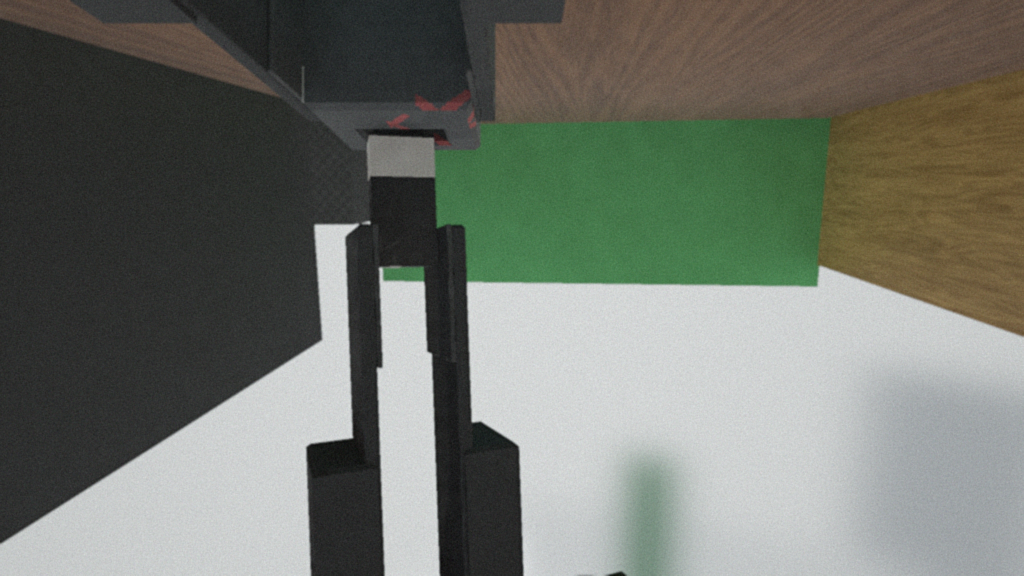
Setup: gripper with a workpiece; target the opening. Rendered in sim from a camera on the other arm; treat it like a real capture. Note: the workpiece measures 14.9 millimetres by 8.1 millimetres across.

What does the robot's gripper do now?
Tilt the workpiece's back end 2° to the left, pivoting on its tip. Twist it 18° anticlockwise, as seen from its back end. Shift the workpiece 2 mm away from the viewer. Then guide it straight in.

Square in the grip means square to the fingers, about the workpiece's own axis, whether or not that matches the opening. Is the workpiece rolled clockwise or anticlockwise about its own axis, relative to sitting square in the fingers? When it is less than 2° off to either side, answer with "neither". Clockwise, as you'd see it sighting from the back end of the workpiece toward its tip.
Anticlockwise

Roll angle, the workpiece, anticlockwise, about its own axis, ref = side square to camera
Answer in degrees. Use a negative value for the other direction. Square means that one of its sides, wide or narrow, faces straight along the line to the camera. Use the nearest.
-7
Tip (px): (399, 137)
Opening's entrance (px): (405, 137)
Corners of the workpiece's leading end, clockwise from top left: (368, 131), (433, 134), (428, 143), (366, 140)
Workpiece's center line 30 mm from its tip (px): (404, 263)
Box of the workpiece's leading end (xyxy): [366, 131, 433, 143]
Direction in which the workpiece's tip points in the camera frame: [-0.04, -1.00, -0.01]
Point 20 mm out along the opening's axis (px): (405, 219)
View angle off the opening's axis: 74°
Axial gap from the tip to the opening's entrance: 1 mm
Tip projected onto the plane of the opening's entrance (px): (399, 134)
